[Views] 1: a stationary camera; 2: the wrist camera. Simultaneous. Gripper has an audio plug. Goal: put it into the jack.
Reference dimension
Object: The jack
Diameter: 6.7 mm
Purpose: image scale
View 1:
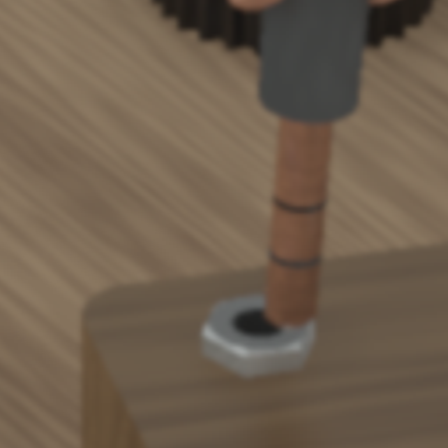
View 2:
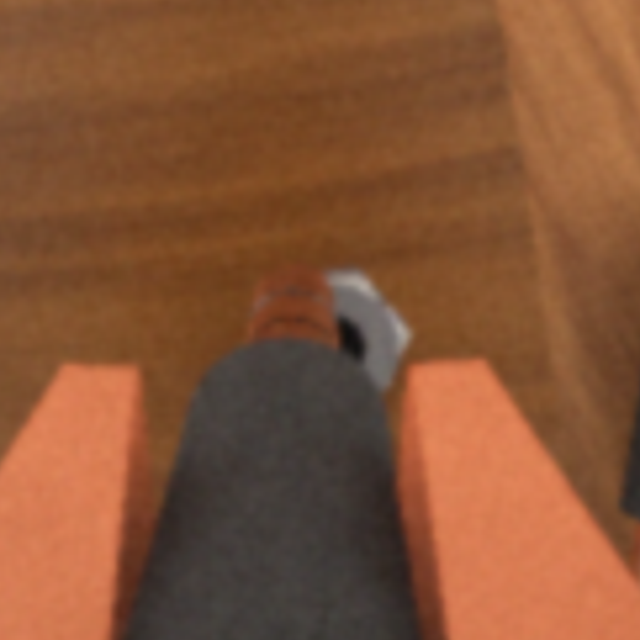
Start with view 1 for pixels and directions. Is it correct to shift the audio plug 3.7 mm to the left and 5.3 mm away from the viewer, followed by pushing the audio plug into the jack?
Yes. It's already straight, so go ahead.
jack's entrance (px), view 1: (258, 323)
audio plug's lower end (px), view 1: (289, 318)
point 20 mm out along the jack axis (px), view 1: (264, 180)
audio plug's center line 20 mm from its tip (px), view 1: (302, 173)
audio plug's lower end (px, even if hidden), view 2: (294, 298)
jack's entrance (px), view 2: (326, 349)
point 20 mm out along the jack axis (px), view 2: (338, 431)
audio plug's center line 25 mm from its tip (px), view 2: (289, 399)
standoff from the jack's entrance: 4.2 mm
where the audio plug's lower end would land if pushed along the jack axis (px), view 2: (293, 285)
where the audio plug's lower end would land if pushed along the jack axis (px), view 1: (288, 348)
